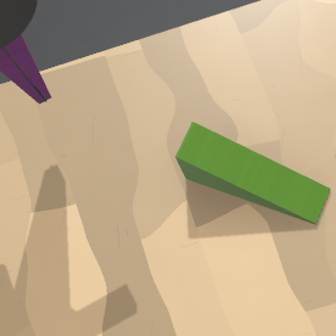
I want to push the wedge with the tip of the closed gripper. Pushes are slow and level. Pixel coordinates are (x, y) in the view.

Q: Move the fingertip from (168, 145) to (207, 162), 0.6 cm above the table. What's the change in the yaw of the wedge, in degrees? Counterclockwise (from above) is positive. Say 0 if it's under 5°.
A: 0
